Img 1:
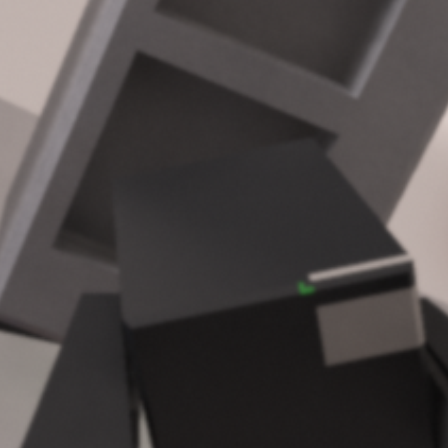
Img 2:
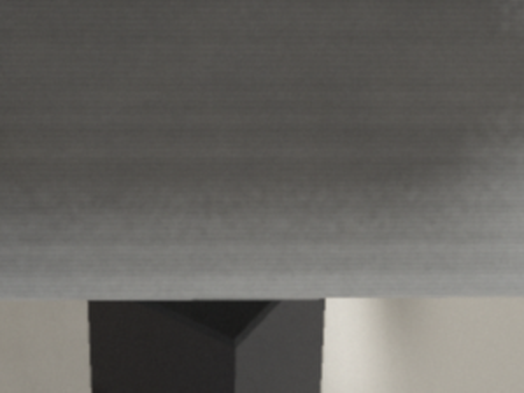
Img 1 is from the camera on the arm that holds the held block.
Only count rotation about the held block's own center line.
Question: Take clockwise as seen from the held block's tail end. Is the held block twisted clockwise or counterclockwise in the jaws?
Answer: counterclockwise
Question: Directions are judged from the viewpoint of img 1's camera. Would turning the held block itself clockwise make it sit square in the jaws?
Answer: yes
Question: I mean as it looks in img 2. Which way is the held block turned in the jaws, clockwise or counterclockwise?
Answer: clockwise
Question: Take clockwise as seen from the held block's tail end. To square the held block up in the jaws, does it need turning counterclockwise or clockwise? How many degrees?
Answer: clockwise, 13°
